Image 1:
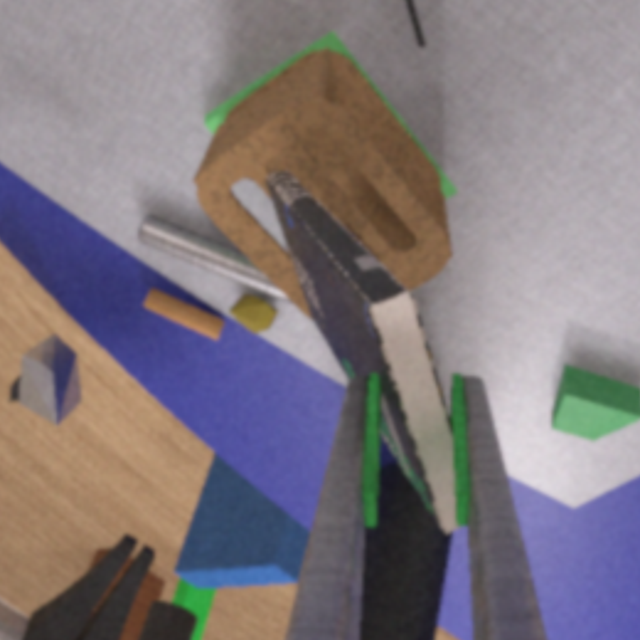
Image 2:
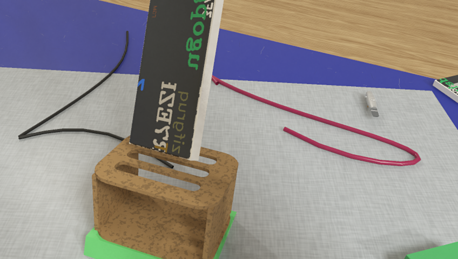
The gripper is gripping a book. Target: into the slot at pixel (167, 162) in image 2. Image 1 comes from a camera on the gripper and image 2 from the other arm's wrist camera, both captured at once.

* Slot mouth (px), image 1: (324, 217)
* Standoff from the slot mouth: 13.0 mm
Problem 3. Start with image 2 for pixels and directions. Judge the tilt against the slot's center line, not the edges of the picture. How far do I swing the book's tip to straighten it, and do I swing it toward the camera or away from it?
24°, away from the camera
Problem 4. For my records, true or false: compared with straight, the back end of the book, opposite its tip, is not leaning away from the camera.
False
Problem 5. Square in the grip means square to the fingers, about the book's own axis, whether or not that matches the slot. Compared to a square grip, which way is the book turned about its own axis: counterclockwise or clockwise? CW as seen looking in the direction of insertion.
Counterclockwise
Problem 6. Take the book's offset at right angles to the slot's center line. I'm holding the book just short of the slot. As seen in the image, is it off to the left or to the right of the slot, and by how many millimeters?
To the left, 4.4 mm
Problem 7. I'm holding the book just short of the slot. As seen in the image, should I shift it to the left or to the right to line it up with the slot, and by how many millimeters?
To the right, 4.4 mm
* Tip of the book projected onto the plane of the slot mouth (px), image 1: (304, 226)
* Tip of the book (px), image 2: (161, 151)
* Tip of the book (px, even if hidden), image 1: (300, 247)
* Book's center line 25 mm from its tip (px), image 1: (316, 269)
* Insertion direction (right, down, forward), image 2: [-0.11, 0.87, 0.47]
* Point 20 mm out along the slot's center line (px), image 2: (169, 136)
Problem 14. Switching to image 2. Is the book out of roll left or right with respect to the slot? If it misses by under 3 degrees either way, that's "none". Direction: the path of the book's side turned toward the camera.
Left
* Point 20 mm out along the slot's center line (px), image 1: (320, 250)
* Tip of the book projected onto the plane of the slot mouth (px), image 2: (160, 168)
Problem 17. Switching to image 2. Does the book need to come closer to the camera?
No.
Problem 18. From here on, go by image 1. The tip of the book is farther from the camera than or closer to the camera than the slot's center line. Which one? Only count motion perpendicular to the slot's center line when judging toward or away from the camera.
Farther
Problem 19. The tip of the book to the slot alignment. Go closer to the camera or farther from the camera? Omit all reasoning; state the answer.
Closer
